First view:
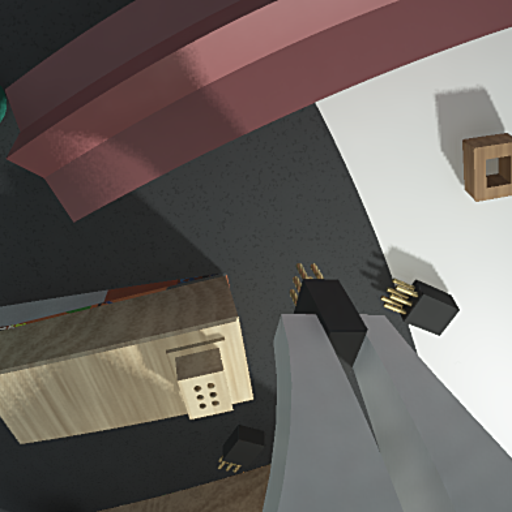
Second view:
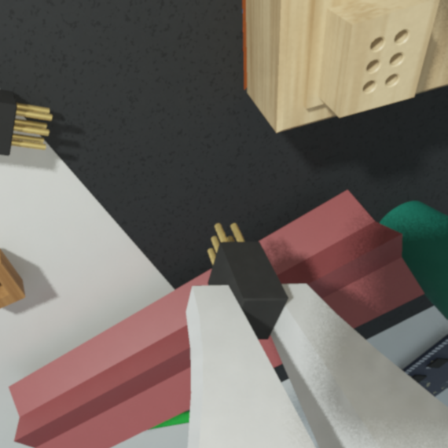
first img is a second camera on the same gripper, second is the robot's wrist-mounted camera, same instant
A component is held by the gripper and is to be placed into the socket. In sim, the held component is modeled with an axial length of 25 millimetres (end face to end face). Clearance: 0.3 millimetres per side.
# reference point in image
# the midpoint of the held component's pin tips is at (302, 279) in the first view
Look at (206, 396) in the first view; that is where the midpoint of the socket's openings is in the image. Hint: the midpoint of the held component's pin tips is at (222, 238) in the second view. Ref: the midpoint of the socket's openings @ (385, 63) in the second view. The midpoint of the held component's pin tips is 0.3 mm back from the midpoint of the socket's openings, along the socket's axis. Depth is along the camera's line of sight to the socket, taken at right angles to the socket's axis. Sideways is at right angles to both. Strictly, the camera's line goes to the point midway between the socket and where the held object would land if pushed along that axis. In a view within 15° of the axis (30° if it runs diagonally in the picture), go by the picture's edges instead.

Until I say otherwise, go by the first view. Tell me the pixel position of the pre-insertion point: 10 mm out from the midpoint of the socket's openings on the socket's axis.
(210, 425)
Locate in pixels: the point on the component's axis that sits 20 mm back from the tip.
(332, 338)
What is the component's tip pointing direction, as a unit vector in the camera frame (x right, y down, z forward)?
[-0.04, -0.62, 0.78]
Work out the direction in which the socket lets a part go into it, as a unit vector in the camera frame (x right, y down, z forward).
[-0.03, -0.59, 0.81]
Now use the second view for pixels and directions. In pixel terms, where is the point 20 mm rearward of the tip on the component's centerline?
(249, 303)
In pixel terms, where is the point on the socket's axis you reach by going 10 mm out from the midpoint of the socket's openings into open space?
(420, 88)
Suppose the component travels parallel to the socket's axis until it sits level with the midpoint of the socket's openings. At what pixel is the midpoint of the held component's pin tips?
(221, 237)
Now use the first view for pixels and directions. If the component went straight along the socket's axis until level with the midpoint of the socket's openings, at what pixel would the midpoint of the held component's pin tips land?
(302, 278)
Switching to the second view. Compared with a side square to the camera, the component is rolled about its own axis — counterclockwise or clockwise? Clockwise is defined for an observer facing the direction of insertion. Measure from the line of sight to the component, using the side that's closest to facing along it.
clockwise
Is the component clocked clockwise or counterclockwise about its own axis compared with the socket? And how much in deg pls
clockwise, 17°
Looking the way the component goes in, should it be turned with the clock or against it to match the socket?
Against it
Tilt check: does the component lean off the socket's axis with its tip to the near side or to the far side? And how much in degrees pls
far side, 2°
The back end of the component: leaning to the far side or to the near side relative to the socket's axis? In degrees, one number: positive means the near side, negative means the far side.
2
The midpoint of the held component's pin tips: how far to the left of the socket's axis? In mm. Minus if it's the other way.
39
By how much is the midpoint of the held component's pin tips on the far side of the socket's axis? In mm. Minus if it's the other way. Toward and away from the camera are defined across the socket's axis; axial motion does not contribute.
14
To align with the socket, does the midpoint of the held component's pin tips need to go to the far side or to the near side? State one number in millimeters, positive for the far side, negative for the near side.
-14
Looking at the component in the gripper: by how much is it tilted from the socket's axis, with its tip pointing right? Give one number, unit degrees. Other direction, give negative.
-1
